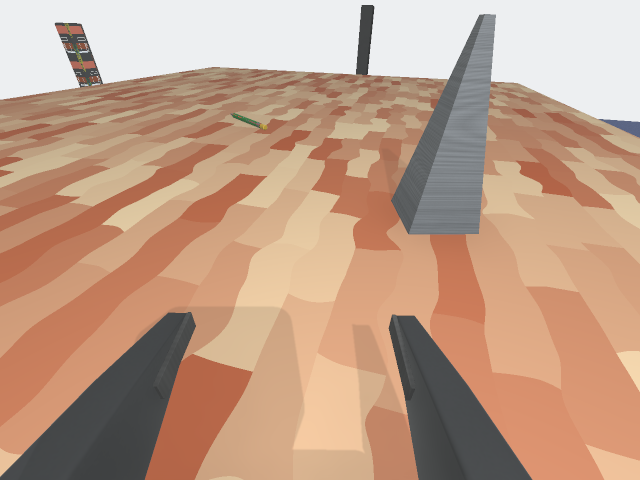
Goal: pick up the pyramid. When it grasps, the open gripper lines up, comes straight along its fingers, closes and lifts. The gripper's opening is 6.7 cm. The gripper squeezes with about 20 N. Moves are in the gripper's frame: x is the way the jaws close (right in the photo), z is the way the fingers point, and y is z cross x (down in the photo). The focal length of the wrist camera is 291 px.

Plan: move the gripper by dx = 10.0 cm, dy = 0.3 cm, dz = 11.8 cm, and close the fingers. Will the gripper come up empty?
No.

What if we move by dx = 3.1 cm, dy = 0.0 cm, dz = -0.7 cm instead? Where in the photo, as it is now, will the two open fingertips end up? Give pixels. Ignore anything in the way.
(283, 338) and (490, 340)

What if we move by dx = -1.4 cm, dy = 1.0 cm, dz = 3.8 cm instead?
(197, 267) and (341, 269)

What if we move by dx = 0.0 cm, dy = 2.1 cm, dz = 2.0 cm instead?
(220, 313) and (373, 314)

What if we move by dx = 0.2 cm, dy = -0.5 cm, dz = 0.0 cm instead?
(198, 308) and (399, 311)

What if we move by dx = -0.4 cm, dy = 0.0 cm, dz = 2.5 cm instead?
(205, 270) and (367, 272)

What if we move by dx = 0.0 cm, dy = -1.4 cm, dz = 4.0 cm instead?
(219, 221) and (376, 223)

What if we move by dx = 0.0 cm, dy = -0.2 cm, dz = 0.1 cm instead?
(193, 313) and (390, 315)
